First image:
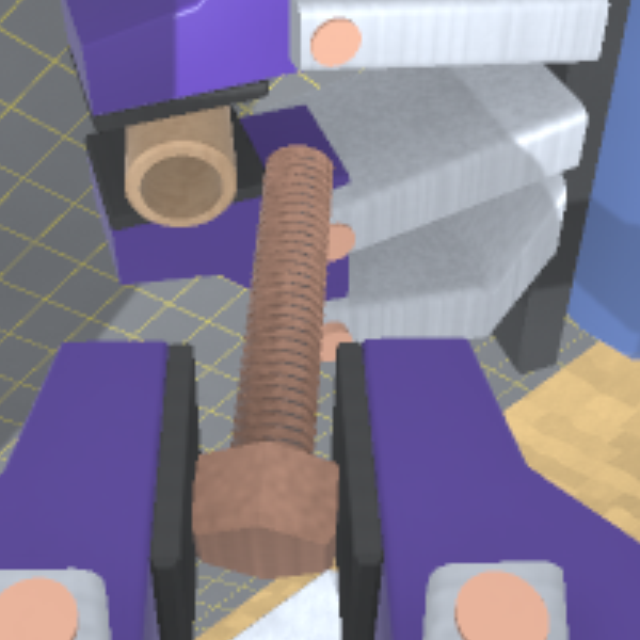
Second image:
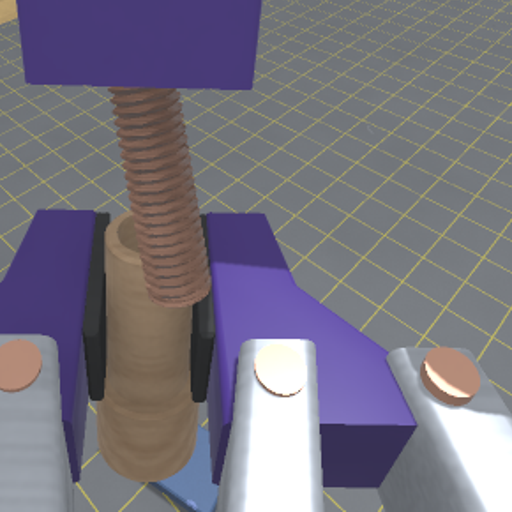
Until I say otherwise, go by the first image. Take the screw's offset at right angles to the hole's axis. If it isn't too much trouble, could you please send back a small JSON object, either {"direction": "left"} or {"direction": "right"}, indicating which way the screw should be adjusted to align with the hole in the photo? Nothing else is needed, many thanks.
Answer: {"direction": "left"}
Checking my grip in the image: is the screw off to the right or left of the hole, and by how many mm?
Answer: Right, 10.4 mm
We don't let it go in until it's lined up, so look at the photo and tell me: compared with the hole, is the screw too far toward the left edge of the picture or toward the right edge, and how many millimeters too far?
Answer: Toward the right edge, 10.4 mm
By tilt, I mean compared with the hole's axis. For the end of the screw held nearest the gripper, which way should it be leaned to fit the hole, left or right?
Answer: right
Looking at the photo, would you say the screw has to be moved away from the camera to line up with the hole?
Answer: Yes
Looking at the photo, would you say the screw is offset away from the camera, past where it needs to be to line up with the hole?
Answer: No
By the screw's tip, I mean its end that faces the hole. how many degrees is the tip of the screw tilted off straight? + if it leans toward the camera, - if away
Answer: +11°
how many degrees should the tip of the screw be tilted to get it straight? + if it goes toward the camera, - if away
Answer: -11°
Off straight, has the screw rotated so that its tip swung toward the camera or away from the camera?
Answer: Toward the camera
